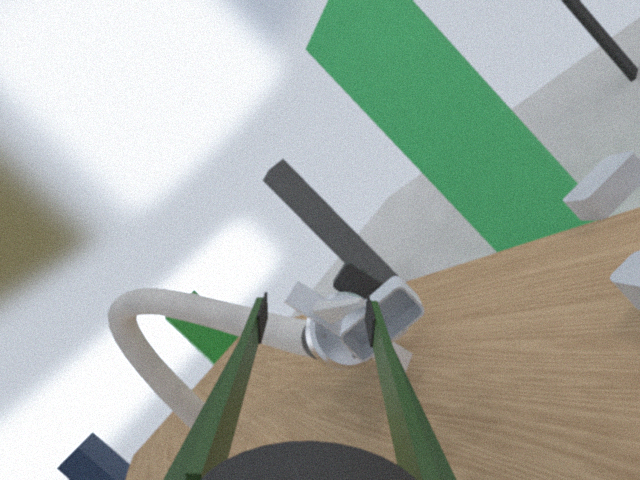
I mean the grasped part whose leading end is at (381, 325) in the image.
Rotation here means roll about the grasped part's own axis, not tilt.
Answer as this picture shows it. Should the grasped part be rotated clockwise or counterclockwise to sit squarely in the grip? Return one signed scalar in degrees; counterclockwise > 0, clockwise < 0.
13
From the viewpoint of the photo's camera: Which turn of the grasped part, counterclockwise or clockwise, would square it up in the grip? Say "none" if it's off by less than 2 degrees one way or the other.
Counterclockwise
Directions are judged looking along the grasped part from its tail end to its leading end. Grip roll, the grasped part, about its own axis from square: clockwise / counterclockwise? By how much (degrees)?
13 degrees counterclockwise
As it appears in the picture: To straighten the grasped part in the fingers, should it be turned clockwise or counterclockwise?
Counterclockwise
